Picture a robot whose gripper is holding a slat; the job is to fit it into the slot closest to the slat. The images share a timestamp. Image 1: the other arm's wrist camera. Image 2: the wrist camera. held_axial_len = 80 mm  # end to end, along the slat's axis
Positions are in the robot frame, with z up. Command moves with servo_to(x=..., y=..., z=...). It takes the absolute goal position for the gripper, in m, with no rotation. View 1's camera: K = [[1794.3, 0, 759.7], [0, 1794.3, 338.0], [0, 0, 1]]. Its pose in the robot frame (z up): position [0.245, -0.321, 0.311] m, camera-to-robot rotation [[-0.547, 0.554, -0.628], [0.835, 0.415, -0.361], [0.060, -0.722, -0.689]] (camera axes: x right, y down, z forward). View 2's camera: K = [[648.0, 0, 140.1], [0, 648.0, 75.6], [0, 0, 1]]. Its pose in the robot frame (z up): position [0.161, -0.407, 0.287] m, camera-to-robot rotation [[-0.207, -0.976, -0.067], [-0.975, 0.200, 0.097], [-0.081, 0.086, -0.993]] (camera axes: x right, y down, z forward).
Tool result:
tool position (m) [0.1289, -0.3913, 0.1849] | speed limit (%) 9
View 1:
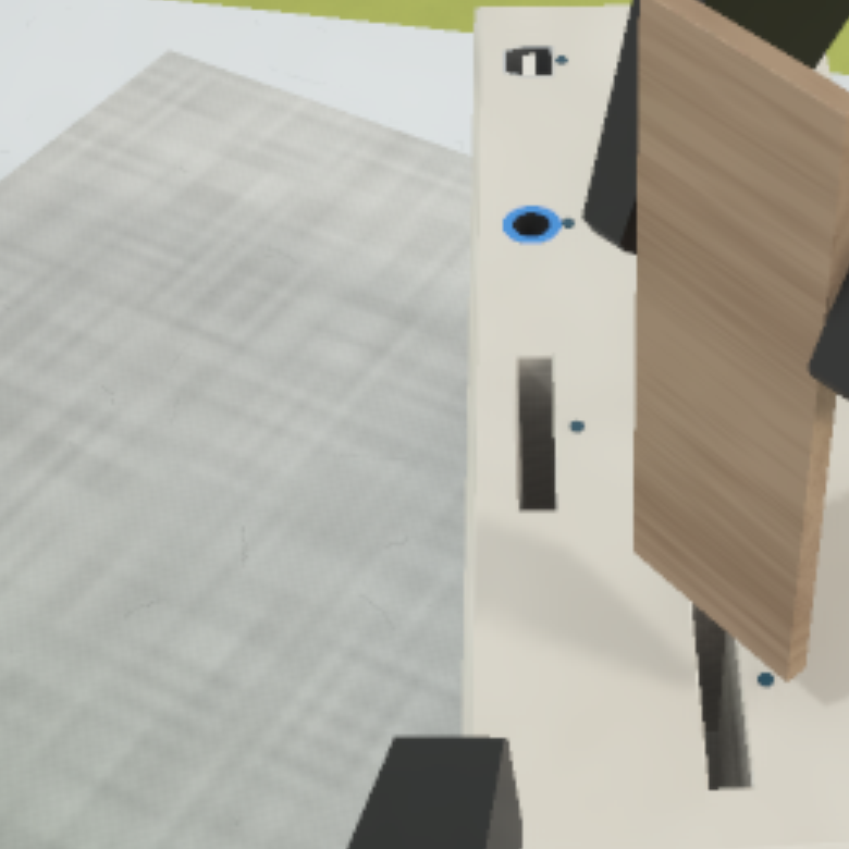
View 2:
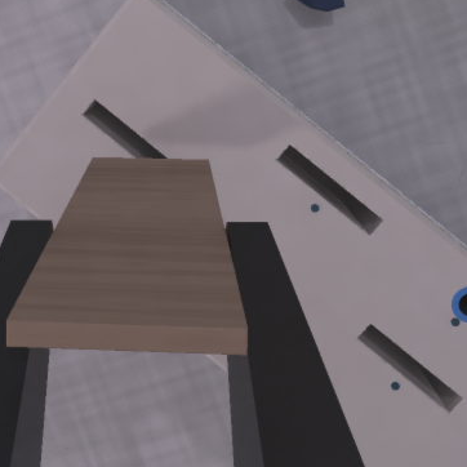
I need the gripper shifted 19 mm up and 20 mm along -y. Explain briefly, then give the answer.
Now at [0.1289, -0.3913, 0.1849]
Move by [0.0000, -0.0200, 0.0190]
x: 0.1289 + 0.0000 = 0.1289
y: -0.3913 - 0.0200 = -0.4113
z: 0.1849 + 0.0190 = 0.2039
Answer: servo_to(x=0.1289, y=-0.4113, z=0.2039)
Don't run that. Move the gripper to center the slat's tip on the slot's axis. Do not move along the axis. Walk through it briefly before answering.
Now at [0.1289, -0.3913, 0.1849]
Move by [0.0041, 0.0037, 0.0000]
x: 0.1289 + 0.0041 = 0.1330
y: -0.3913 + 0.0037 = -0.3876
z: 0.1849 + 0.0000 = 0.1849
Answer: servo_to(x=0.1330, y=-0.3876, z=0.1849)
